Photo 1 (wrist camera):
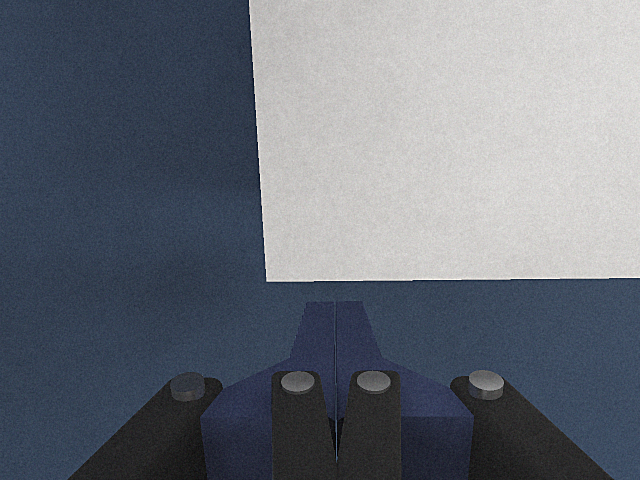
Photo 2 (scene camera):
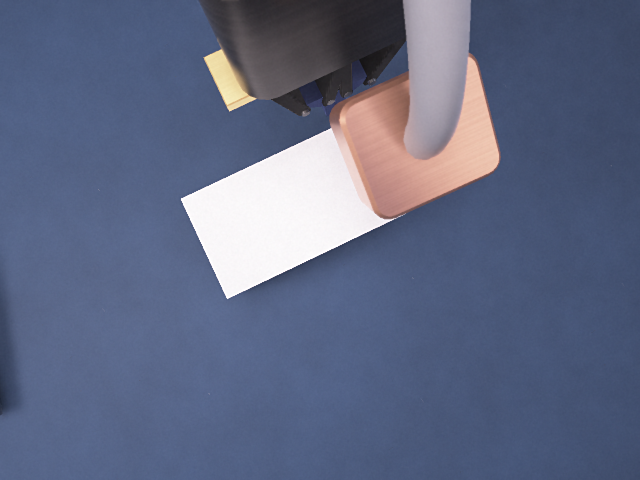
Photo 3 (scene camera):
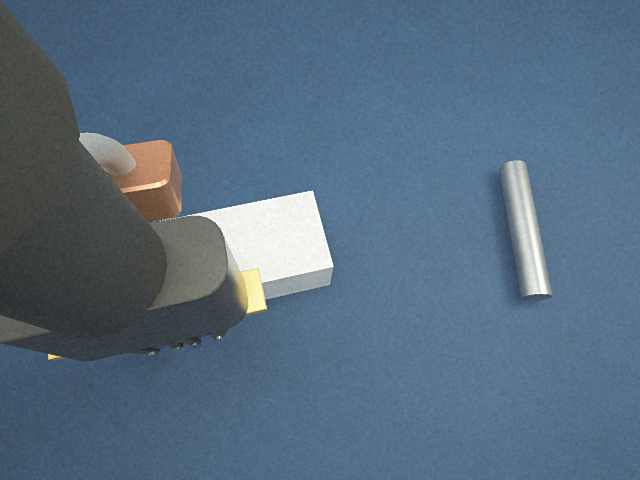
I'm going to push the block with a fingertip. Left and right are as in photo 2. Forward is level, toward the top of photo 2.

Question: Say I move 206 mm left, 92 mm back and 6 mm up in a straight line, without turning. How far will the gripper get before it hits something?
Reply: All the way
